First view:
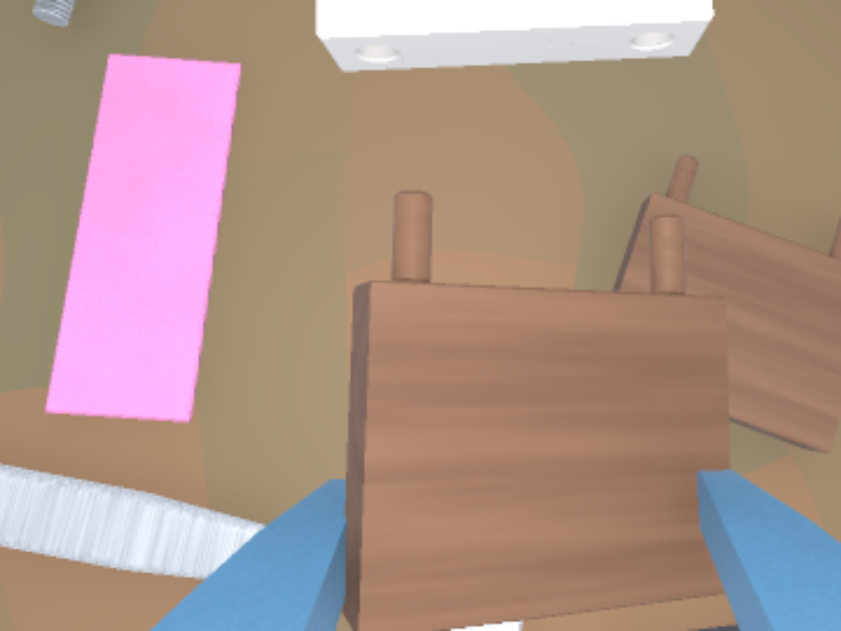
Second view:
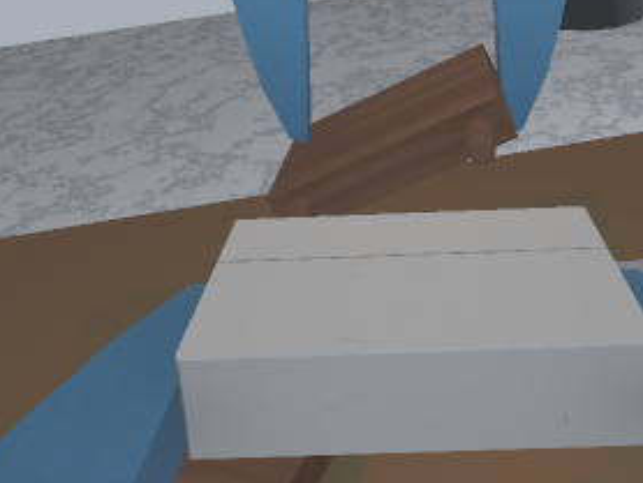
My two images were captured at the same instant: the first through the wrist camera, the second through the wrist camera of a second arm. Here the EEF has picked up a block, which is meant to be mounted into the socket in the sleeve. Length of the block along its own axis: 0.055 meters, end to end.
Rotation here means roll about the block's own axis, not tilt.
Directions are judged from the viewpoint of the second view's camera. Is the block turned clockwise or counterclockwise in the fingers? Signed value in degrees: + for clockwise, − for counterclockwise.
-24
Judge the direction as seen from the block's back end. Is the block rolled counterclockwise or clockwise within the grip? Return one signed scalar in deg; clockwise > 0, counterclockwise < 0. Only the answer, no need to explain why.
24
